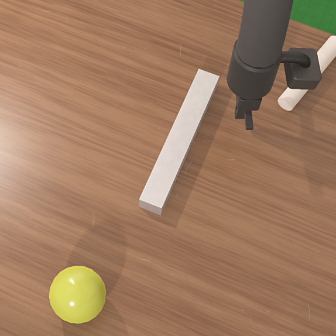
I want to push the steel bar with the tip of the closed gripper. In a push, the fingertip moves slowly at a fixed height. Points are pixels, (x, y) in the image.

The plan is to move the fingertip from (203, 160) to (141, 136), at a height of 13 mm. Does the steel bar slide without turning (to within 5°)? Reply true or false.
false
